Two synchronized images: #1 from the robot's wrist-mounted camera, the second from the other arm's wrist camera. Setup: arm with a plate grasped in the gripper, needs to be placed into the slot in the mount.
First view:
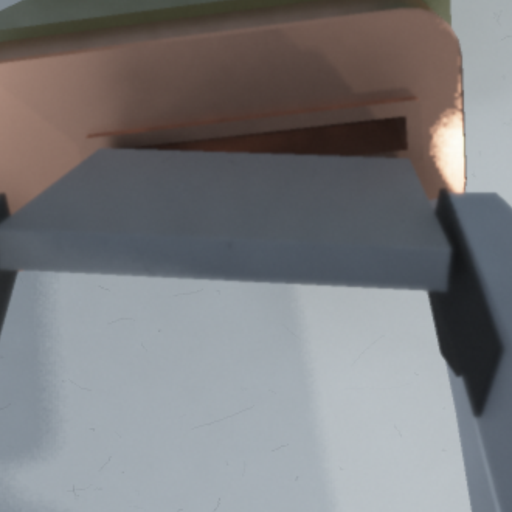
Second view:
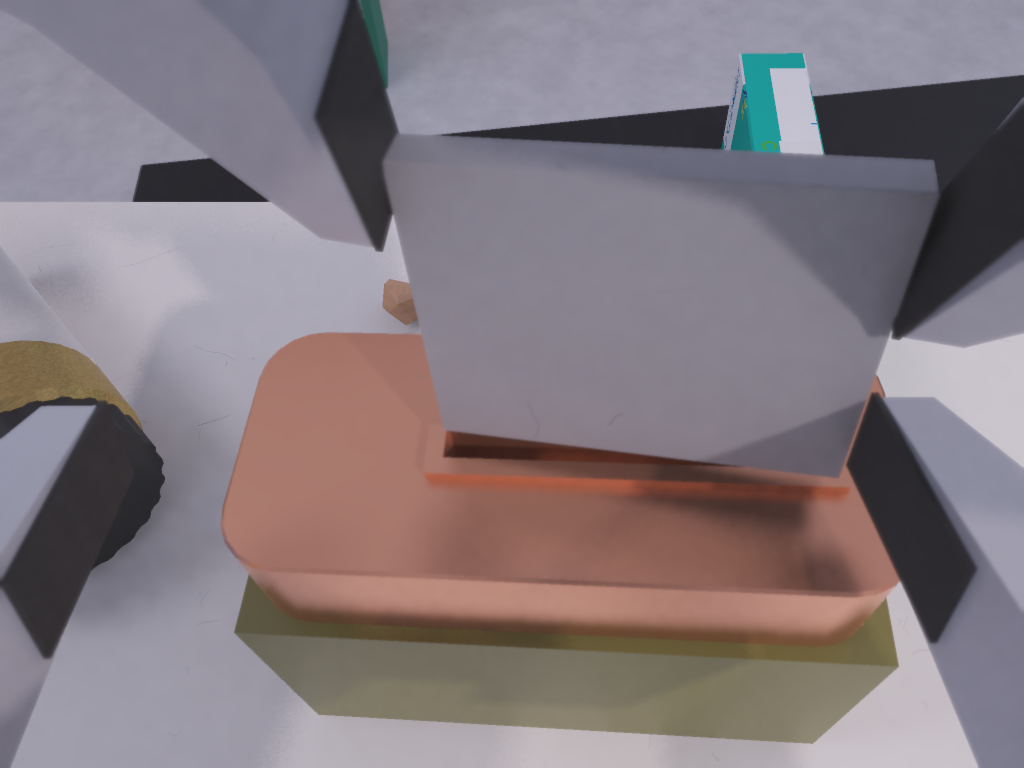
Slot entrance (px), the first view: (251, 150)
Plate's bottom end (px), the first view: (251, 167)
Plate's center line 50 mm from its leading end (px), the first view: (216, 256)
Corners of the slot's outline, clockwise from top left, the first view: (99, 150), (405, 115), (408, 150), (106, 183)
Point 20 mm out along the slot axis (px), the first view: (247, 187)
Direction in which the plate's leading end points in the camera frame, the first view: [0.10, -0.25, 0.96]
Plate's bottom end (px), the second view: (634, 438)
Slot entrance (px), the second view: (633, 444)
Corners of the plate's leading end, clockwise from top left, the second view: (453, 402), (837, 447), (838, 479), (444, 430)
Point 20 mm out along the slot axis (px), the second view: (641, 374)
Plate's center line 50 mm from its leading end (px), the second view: (644, 169)
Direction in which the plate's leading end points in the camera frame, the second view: [0.08, 0.66, 0.75]
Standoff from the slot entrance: 0.50 cm
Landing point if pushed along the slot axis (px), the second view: (632, 454)
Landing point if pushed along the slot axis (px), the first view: (252, 159)
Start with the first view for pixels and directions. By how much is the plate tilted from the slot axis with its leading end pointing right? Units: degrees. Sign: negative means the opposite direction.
4
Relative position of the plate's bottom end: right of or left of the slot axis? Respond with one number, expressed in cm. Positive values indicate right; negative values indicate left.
0.03
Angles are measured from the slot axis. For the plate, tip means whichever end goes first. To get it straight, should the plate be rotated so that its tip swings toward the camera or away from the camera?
Toward the camera
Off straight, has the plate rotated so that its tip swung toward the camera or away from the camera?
Away from the camera
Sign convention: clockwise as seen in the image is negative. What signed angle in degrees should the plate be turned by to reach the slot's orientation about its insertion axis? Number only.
8
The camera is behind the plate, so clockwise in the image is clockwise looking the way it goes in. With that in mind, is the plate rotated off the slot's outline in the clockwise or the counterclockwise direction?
It's rotated off in the clockwise direction.
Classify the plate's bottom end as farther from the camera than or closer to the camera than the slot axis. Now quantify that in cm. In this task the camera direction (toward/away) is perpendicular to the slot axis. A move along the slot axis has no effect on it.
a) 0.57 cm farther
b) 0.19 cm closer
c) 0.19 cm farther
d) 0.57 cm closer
c
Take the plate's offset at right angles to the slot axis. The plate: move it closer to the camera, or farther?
Closer
